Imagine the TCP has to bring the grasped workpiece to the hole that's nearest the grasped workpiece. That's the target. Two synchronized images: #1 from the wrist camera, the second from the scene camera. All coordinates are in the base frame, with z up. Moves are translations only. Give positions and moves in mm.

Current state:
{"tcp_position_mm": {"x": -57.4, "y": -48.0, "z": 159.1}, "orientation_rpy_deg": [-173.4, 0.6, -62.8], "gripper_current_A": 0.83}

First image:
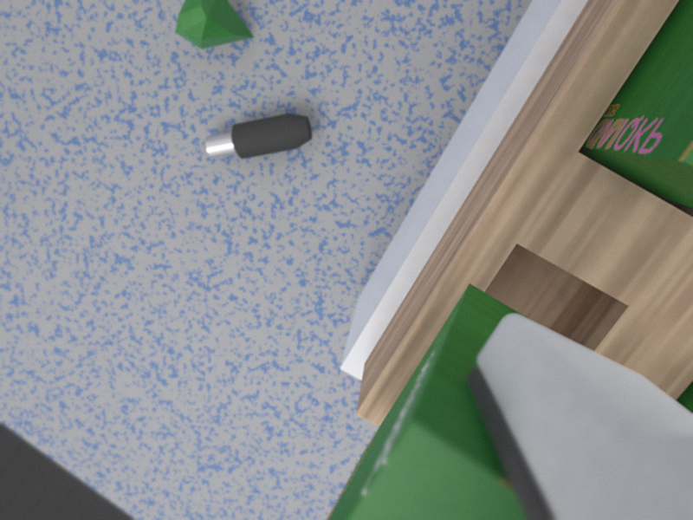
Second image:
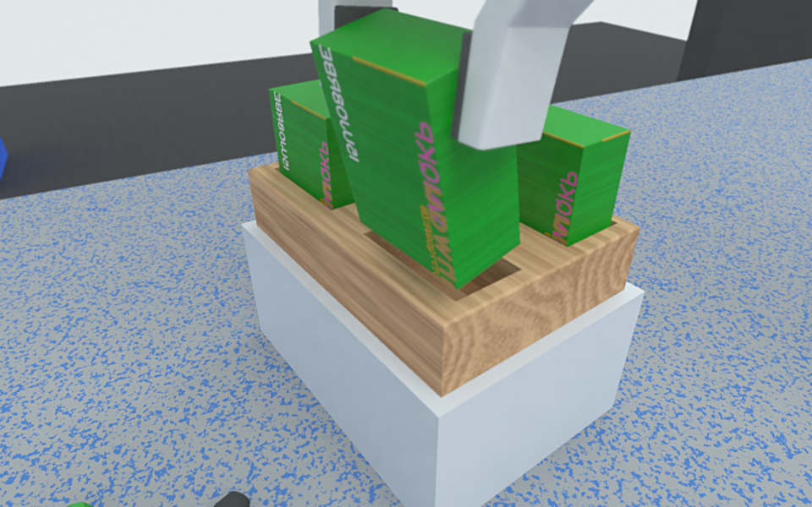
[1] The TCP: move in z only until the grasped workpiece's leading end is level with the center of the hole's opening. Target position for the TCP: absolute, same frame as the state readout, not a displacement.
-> {"x": -57.4, "y": -48.0, "z": 144.3}

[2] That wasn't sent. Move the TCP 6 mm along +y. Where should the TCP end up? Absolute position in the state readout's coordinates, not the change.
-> {"x": -57.4, "y": -42.0, "z": 159.1}
